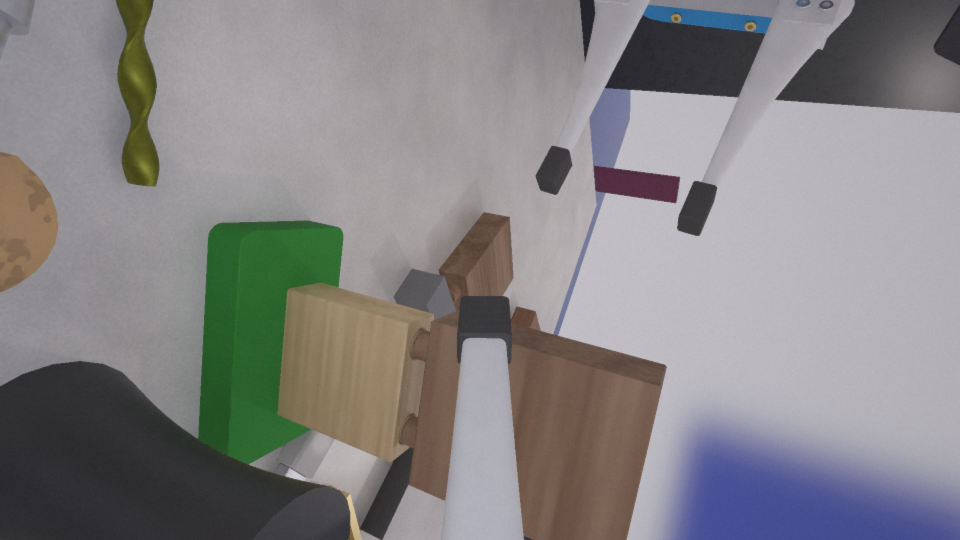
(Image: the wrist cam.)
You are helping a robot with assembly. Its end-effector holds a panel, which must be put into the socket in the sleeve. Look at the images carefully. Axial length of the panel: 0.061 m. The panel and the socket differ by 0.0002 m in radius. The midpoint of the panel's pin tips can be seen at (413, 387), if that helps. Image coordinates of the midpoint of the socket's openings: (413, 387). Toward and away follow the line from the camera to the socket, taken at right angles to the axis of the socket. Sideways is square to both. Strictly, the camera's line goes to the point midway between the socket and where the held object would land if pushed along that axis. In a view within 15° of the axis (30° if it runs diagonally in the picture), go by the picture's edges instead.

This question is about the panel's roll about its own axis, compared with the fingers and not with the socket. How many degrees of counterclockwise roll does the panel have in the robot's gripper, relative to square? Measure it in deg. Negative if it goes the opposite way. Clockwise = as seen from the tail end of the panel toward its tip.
-19
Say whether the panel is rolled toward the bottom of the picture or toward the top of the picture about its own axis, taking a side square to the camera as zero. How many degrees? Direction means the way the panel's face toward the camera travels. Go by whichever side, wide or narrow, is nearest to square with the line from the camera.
27° down
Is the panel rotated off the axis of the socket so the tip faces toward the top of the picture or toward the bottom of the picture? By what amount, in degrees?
0°
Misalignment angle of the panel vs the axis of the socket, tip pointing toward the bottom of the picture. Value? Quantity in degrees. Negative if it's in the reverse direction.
0
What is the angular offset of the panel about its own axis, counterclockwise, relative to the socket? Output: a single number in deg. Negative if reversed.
0
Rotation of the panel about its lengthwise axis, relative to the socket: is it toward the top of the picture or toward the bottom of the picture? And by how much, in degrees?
0°
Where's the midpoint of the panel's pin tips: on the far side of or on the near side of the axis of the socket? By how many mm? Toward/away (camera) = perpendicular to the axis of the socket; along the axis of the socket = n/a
0.0 mm
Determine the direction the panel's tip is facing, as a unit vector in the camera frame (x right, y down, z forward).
[-0.90, -0.21, 0.38]
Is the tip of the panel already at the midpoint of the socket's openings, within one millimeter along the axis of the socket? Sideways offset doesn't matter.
yes
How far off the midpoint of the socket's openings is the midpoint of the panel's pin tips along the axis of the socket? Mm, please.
0.2 mm
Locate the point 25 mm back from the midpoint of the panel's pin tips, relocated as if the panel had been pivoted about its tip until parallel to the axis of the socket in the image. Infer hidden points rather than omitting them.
(497, 416)
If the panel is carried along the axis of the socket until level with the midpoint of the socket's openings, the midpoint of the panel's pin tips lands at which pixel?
(413, 387)
